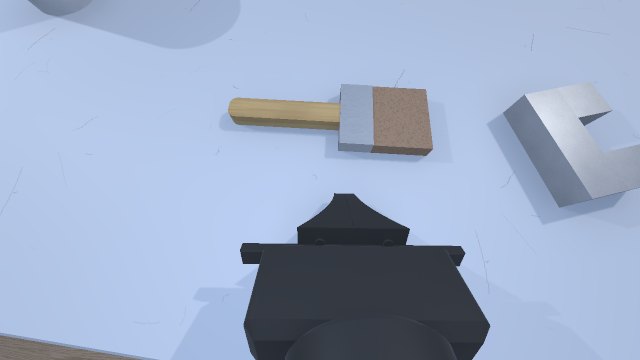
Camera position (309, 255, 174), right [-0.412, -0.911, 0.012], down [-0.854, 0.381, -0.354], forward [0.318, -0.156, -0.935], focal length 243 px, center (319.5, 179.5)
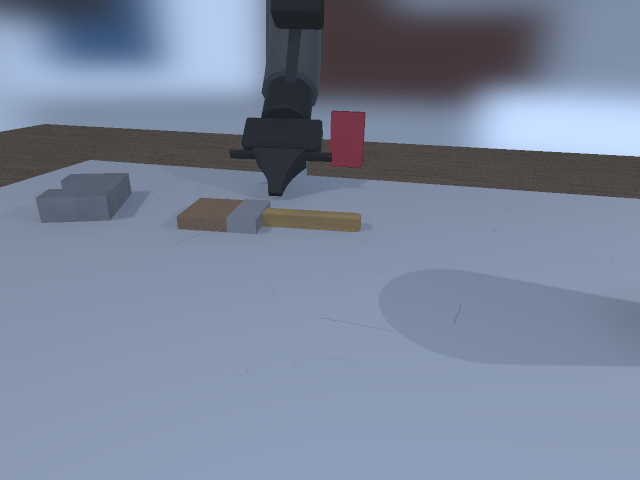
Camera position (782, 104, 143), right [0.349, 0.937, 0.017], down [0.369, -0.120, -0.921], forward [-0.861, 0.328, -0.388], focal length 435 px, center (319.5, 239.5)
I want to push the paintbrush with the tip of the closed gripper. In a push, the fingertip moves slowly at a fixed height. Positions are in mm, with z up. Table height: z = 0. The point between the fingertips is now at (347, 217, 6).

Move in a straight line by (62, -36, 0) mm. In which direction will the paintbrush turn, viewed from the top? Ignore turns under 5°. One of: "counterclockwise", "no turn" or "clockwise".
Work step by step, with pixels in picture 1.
The push goes from (343, 196) to (349, 113).
In picture 1, it goes mostly up.
The center of mass is at (349, 117).
The push's line passes through the center of mass.
Pushing up, through the center of mass, slides it with almost no turn.
Answer: no turn

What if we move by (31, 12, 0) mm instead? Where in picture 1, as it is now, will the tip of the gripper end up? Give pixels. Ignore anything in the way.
(311, 166)
